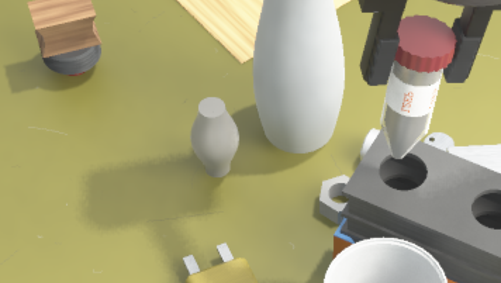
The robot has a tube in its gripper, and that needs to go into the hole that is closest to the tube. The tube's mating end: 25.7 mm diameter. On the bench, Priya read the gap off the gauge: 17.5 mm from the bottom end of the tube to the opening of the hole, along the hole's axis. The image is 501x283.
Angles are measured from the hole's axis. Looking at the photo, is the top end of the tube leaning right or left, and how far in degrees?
Right, 5°
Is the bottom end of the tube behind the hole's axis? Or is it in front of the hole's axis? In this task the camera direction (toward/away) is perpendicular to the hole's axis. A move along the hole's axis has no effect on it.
in front
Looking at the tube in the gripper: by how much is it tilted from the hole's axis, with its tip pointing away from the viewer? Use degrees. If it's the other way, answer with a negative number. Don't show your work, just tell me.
-7
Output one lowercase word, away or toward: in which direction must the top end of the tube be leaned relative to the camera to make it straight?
toward
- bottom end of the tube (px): [397, 154]
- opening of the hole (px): [403, 171]
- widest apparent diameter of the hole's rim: 49 px
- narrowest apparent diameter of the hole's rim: 38 px
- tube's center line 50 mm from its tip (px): [413, 85]
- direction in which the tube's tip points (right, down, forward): [-0.12, 0.59, 0.80]
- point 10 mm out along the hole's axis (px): [404, 159]
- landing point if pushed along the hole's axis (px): [395, 175]
